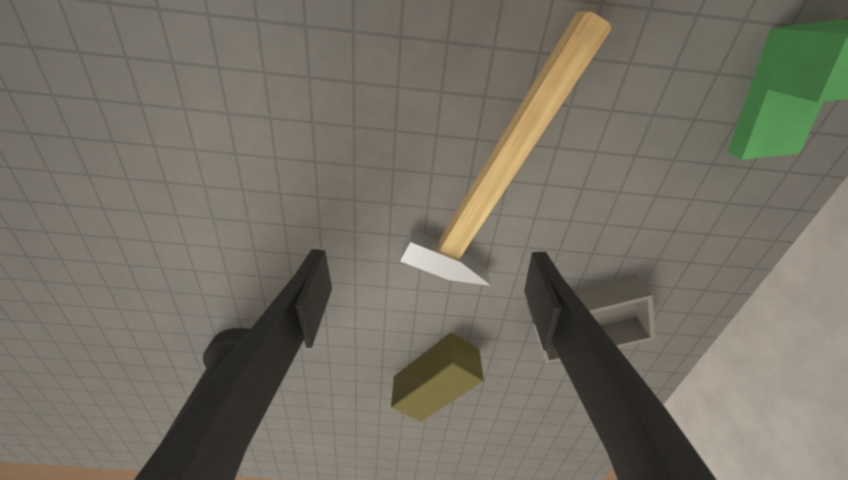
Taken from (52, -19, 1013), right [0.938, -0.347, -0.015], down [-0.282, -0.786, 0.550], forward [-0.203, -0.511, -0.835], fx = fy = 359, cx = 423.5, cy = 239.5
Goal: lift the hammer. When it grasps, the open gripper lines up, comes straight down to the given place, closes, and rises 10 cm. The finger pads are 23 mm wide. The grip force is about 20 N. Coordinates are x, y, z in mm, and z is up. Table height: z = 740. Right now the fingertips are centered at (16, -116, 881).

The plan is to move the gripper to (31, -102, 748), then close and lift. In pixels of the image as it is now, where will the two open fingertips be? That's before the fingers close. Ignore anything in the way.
(379, 140) and (502, 141)

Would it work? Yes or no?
No

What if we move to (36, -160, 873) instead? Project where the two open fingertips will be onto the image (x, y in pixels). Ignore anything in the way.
(404, 311) and (576, 313)

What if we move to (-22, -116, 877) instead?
(262, 284) and (447, 286)
